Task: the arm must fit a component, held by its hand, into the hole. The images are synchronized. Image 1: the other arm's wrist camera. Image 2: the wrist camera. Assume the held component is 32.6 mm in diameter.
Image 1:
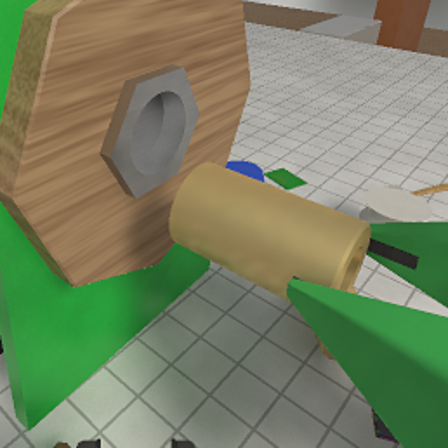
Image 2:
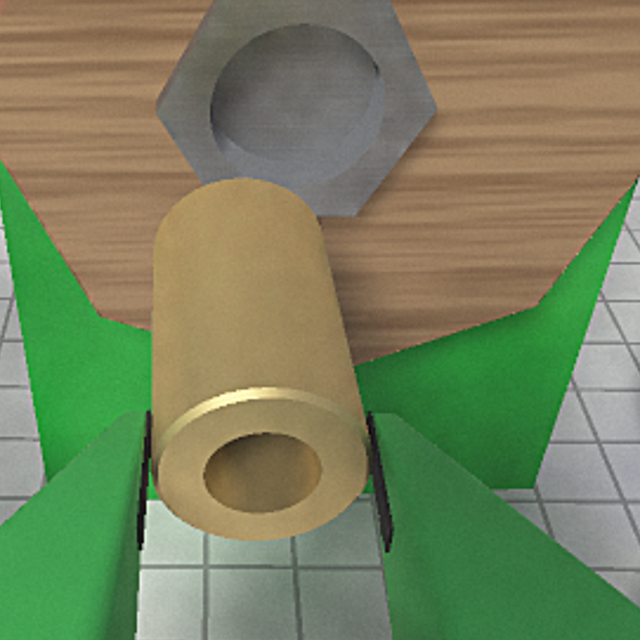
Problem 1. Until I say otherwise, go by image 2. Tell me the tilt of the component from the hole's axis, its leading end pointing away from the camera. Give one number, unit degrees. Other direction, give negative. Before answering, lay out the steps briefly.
Leading end at (238, 253)
50 mm back along its center line: (258, 440)
If it were straight, that would be at (258, 440)
The difference has a component of 0.2 px farther from the camera
At about 4.65 px/mm, that's 0.2 / 4.65 = 0.0 mm
Its rear end leans asin(0.0 / 50) = 0° that way
Answer: 0
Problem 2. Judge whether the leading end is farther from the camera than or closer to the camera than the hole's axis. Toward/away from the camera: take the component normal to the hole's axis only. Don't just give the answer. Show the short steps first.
Image 2: leading end at (238, 253), hole at (297, 111)
Image 1: leading end at (196, 203), hole at (159, 133)
Let g be the gap along the axis, d the offset away from image 2's camera, and s the offset to the right in image 2
s ≈ -16.0 mm
In image 2 it looks 22.5 mm out along the axis: 0.45 g + 0.89 d + 0.08 s = 22.5
In image 1 it looks 21.7 mm out along the axis: 0.83 g + 0.37 d + 0.42 s = 21.7
Solving: g = 28.8 mm, d = 12.1 mm
Answer: farther
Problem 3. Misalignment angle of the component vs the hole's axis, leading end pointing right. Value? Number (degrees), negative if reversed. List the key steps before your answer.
Leading end at (238, 253)
50 mm back along its center line: (258, 440)
If it were straight, that would be at (258, 440)
The difference has a component of 0.0 px left
At about 6.6 px/mm, that's 0.0 / 6.6 = 0.0 mm
Its rear end leans asin(0.0 / 50) = 0° that way
Answer: 0
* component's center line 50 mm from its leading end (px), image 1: (327, 262)
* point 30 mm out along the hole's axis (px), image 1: (221, 156)
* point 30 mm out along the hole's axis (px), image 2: (315, 186)
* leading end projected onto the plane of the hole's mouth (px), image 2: (230, 177)
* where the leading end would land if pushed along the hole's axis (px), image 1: (137, 177)
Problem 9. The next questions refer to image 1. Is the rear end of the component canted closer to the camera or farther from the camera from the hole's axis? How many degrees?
0 degrees
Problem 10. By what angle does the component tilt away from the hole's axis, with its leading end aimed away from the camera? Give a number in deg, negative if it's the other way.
0
